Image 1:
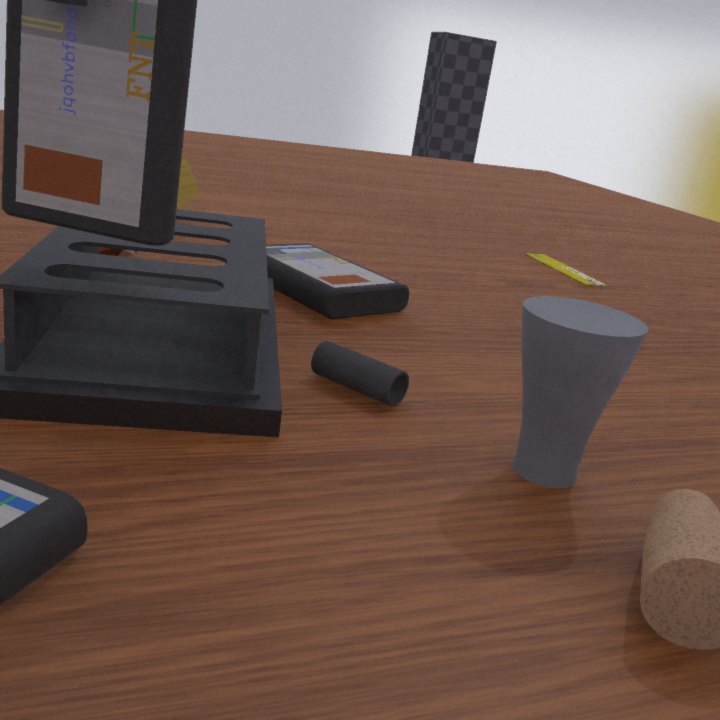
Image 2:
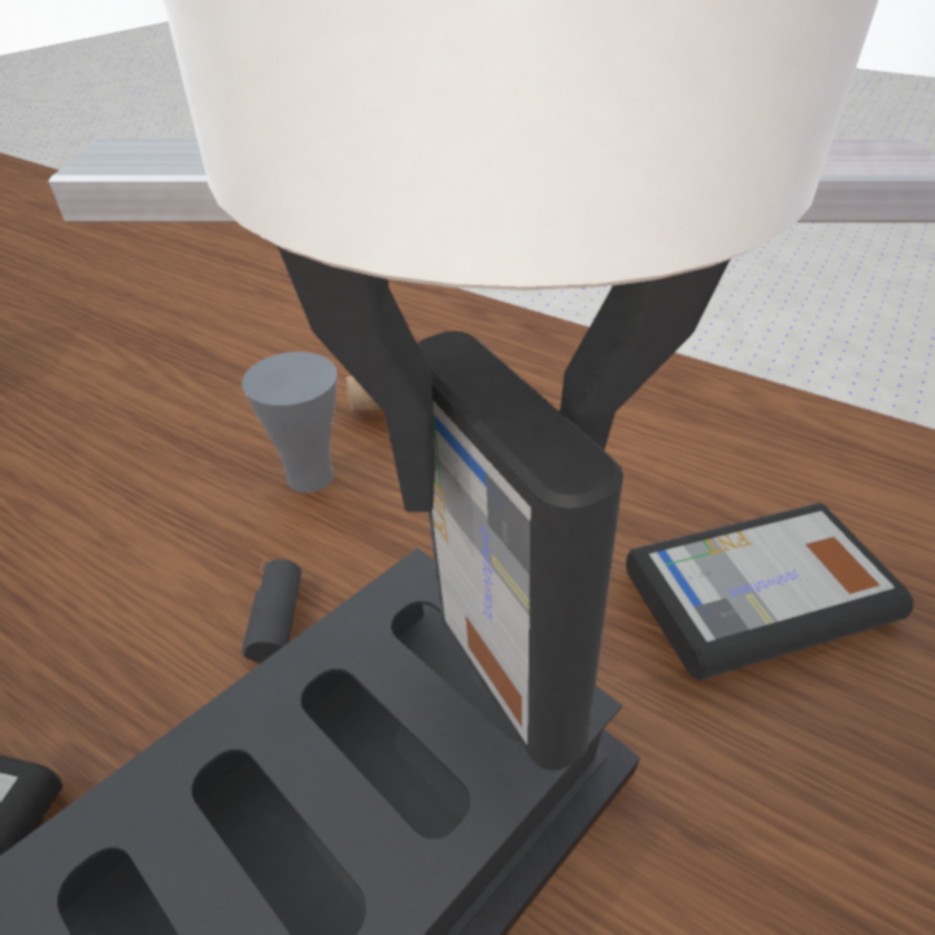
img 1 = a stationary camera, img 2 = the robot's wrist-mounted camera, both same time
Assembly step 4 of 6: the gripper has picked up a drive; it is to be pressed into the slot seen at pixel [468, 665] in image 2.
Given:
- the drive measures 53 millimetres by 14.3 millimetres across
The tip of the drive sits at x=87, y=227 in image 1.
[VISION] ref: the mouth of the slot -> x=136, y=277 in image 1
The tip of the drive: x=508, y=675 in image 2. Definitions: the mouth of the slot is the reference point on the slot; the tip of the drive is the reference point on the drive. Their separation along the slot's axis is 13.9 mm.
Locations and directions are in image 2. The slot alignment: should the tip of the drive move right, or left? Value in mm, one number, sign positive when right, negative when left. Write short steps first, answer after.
Tip at x=508, y=675, slot at x=468, y=665
Gap along the axis ≈ 13.9 mm
Pushed straight in, it lands at x=506, y=704
Its miss has a component of 39.8 px right
Scale that way ≈ 3.76 px/mm
Offset = 39.8 / 3.76 = 10.6 mm
Final answer: -10.6

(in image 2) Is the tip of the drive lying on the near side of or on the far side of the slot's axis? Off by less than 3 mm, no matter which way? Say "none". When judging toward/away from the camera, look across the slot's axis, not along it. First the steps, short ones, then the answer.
Image 2: tip at x=508, y=675, slot at x=468, y=665
Image 1: tip at x=87, y=227, slot at x=136, y=277
Let g be the gap along the axis, d the offset away from image 2's camera, and s the offset to the right in image 2
s ≈ 10.6 mm
In image 2 it looks -2.3 mm out along the axis: 0.53 g + 0.85 d - 0.04 s = -2.3
In image 1 it looks 14.2 mm out along the axis: 0.96 g - 0.23 d - 0.15 s = 14.2
Solving: g = 13.9 mm, d = -10.8 mm
Final answer: Near side

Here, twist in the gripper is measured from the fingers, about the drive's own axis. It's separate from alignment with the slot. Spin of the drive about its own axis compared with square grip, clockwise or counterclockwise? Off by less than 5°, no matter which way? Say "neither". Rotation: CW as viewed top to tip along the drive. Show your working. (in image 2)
Across its tip, its midline runs from x=488, y=686 to x=528, y=664
Square in the fingers, that would run from x=485, y=676 to x=532, y=674
So it's rolled about 29° counterclockwise
Final answer: Counterclockwise

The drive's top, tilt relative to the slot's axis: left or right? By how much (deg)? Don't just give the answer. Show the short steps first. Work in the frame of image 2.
Tip at x=508, y=675
50 mm back along its center line: x=506, y=537
If it were straight, that would be at x=519, y=538
The difference has a component of 13.0 px left
At about 5.04 px/mm, that's 13.0 / 5.04 = 2.6 mm
Its top leans asin(2.6 / 50) = 3° that way, so its tip points right
Final answer: 3° left

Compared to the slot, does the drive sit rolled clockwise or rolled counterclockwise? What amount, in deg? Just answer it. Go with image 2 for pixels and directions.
17° clockwise

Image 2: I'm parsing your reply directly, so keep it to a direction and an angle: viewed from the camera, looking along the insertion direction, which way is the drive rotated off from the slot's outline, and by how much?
clockwise 17°
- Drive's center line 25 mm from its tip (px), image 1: x=93, y=144
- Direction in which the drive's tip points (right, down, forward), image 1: [-0.18, 0.93, 0.32]
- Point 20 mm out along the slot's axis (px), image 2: x=468, y=622
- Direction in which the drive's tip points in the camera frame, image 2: [0.05, 0.75, 0.66]
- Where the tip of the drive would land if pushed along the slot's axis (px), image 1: x=87, y=271
